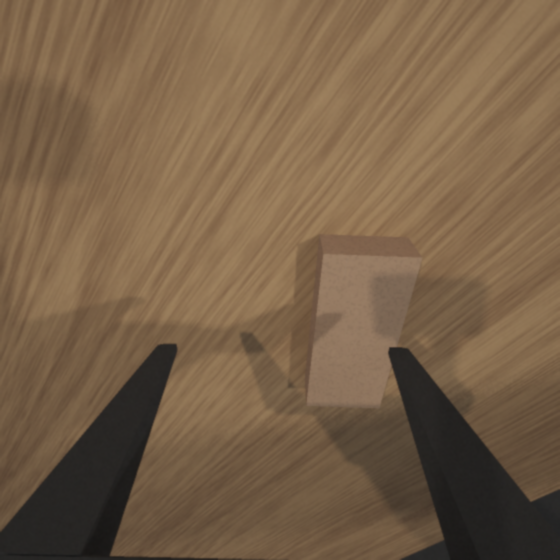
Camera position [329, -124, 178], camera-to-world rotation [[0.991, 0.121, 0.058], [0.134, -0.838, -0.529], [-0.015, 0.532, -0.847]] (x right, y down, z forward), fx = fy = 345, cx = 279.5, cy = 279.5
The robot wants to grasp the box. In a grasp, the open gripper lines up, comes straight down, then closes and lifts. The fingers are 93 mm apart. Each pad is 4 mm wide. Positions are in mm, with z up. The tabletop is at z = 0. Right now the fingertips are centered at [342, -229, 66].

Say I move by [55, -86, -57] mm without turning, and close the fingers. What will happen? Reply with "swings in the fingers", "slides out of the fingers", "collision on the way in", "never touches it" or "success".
success
